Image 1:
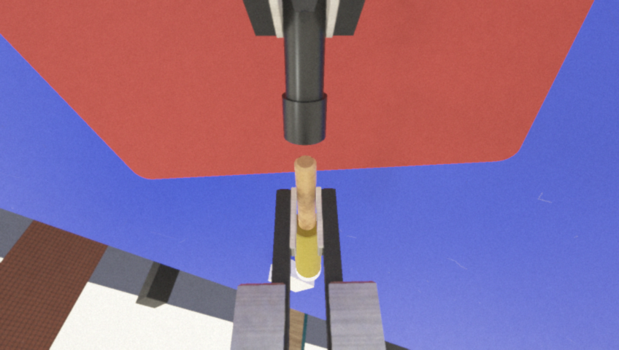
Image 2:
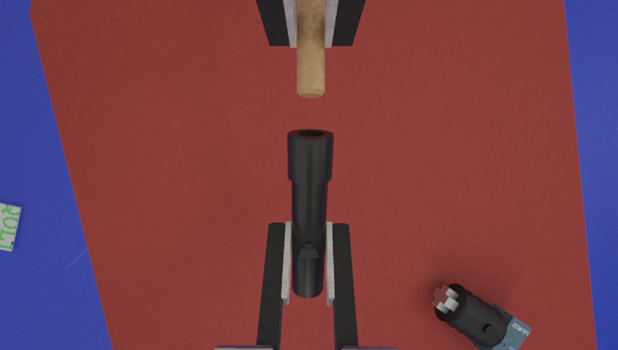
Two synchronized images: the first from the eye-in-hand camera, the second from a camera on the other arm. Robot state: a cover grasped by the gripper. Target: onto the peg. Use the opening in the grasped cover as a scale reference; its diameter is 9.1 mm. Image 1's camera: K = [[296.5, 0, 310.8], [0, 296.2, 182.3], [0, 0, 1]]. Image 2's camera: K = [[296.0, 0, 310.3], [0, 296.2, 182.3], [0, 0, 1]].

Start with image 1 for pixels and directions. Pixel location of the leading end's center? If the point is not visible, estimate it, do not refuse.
(304, 136)

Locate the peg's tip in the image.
(305, 161)

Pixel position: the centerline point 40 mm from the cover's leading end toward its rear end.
(304, 10)

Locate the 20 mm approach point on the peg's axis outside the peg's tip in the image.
(304, 122)

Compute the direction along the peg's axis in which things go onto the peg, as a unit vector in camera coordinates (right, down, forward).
[0.00, 0.62, 0.79]

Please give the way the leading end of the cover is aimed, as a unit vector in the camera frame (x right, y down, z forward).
[-0.01, 0.83, 0.55]

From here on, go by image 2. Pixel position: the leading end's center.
(310, 133)

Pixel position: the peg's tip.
(310, 95)

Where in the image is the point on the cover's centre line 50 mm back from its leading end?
(308, 259)

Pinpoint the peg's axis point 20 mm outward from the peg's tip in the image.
(310, 158)

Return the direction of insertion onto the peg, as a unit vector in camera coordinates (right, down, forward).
[0.00, -1.00, -0.06]

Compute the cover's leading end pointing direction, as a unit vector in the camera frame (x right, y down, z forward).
[0.02, -0.93, -0.37]

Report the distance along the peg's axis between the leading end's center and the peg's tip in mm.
11.8 mm

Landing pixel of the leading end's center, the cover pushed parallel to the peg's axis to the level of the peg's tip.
(310, 96)

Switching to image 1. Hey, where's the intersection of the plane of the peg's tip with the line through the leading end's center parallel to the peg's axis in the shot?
(305, 158)

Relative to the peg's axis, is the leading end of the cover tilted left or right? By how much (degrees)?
left, 1°

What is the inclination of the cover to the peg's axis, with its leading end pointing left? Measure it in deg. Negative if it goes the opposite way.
1

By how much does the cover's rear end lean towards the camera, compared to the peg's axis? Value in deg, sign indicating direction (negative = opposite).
-18

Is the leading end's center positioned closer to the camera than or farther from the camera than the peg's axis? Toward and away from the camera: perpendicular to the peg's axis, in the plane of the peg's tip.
farther

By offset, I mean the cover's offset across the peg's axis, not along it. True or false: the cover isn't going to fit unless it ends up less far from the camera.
True
